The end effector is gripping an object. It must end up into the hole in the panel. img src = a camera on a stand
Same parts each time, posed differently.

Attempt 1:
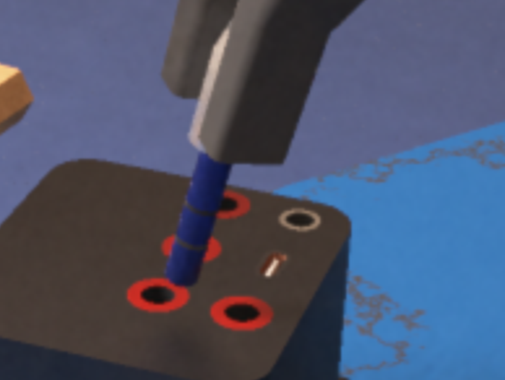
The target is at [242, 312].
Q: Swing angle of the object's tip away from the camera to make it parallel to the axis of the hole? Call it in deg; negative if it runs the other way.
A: -1

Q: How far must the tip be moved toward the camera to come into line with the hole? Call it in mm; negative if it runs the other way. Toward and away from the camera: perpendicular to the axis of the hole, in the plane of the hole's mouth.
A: +0.2
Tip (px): [180, 280]

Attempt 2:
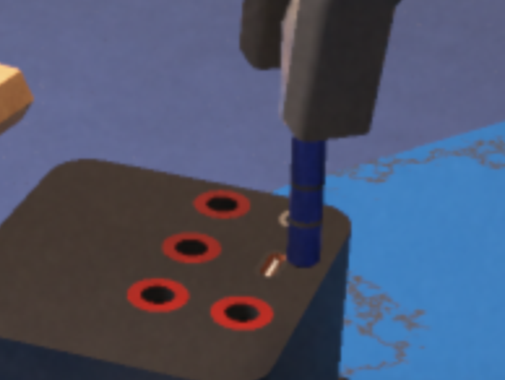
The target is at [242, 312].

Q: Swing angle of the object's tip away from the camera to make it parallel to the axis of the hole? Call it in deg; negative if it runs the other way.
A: +2

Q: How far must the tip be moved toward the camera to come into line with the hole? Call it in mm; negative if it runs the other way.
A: +4.1
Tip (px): [303, 262]

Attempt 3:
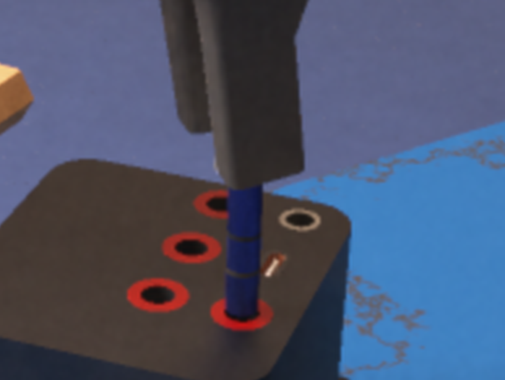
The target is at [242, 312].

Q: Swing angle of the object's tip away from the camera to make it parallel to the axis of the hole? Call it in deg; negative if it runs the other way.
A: +2

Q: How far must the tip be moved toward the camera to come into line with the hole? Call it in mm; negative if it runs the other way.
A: 0.0
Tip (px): [241, 311]

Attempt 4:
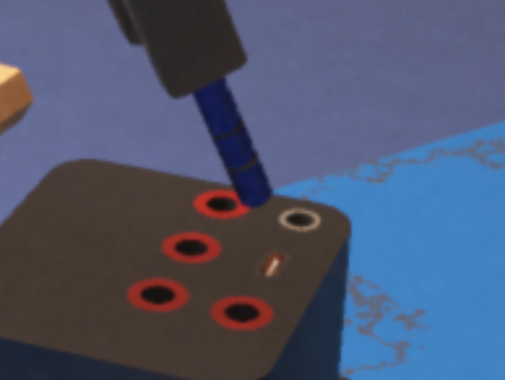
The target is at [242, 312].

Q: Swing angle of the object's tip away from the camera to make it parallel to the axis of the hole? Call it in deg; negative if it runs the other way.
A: -8

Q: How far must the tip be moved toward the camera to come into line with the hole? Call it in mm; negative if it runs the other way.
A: -3.9
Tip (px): [257, 199]

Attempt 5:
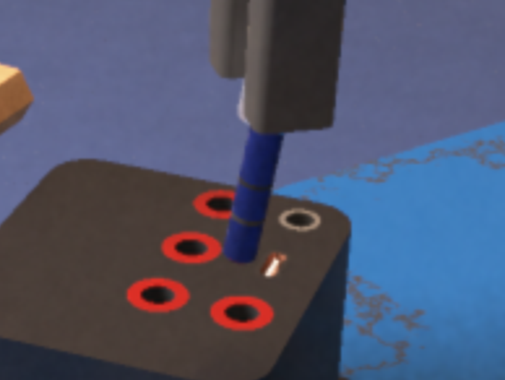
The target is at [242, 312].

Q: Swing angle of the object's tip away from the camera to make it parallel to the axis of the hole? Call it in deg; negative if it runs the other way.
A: -2

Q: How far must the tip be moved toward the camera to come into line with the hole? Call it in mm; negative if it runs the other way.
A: -0.4
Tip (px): [238, 257]

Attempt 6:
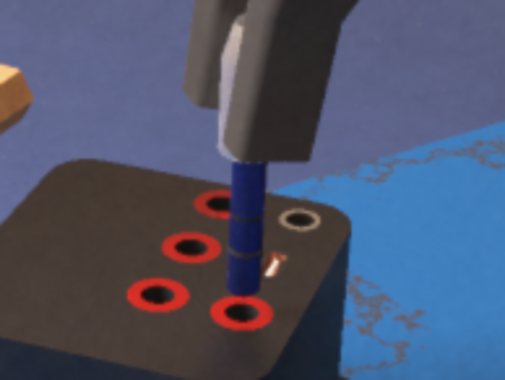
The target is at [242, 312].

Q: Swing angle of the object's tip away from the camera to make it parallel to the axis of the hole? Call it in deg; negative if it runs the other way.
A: 0

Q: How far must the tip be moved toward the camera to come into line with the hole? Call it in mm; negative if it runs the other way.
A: 0.0
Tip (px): [243, 291]

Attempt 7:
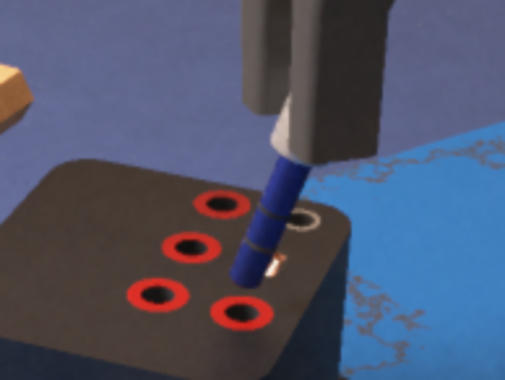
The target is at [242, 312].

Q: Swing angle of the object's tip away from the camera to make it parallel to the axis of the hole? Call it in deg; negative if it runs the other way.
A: 0

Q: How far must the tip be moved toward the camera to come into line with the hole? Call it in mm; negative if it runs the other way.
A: +1.9
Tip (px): [243, 282]

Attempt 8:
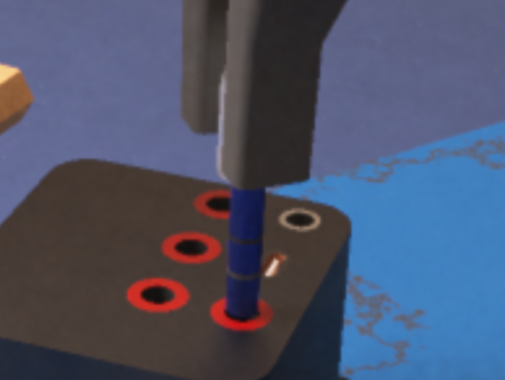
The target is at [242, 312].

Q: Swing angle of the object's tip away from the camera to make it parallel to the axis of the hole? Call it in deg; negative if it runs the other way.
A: 0

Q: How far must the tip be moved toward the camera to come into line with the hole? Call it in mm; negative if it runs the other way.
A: 0.0
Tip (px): [242, 312]
